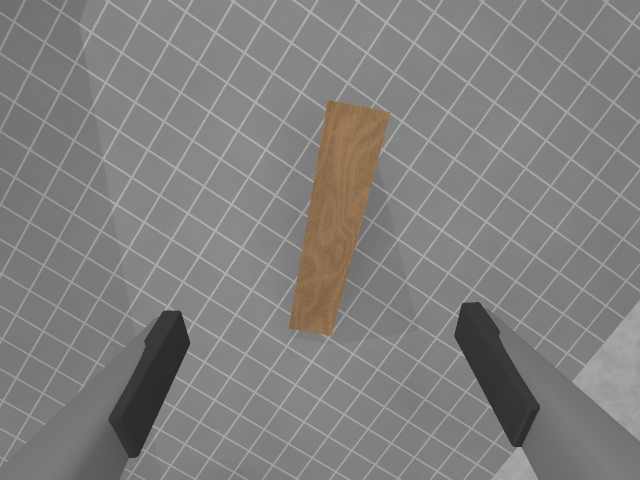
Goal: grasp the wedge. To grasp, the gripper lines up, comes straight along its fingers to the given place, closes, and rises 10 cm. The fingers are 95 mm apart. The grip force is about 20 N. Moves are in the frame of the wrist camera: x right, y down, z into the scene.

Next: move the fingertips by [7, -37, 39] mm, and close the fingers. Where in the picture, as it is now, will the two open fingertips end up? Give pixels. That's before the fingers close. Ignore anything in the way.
[235, 227] and [435, 222]

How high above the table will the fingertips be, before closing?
33 mm

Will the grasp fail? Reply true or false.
true

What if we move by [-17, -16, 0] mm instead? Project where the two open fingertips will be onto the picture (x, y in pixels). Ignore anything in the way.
[138, 282] and [409, 274]

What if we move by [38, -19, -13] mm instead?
[292, 278] and [598, 270]

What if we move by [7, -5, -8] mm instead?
[199, 318] and [490, 310]

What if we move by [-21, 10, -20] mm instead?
[85, 380] and [415, 371]
